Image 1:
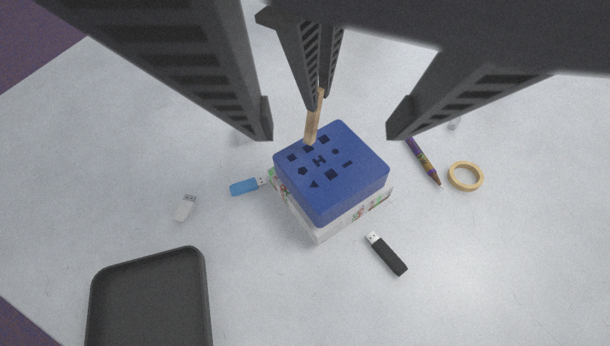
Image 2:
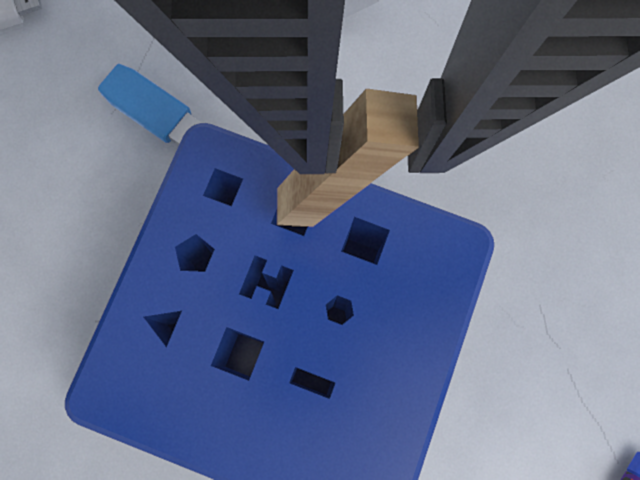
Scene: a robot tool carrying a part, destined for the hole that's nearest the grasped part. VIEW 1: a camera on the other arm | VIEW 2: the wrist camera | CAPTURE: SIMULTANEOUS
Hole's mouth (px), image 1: (308, 148)
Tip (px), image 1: (308, 141)
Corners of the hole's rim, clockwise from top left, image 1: (301, 147), (309, 143), (314, 149), (306, 153)
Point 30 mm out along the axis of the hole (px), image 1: (307, 130)
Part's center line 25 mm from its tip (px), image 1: (312, 122)
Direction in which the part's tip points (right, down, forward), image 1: [-0.12, 0.73, 0.68]
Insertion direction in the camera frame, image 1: [0.04, 0.54, 0.84]
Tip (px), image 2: (295, 207)
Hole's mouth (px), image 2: (293, 213)
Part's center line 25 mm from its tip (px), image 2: (324, 180)
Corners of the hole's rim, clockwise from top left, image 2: (283, 191), (317, 203), (304, 236), (270, 223)
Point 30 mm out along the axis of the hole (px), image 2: (291, 183)
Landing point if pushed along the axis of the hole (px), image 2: (295, 217)
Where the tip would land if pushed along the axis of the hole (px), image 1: (309, 148)
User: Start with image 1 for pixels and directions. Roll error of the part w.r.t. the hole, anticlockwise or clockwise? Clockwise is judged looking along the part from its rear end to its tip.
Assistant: Anticlockwise
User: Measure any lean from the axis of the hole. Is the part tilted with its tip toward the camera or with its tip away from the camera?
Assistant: It's tilted 14° with its tip toward the camera.
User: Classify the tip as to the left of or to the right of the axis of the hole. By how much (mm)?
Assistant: Right, 1 mm
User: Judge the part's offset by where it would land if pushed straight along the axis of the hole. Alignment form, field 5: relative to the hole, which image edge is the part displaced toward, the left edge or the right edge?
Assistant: Right edge
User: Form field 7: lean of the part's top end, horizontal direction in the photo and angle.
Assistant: Right, 9°
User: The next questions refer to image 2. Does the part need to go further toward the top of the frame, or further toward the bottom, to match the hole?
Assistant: Further toward the top
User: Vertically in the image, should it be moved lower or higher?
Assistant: Higher
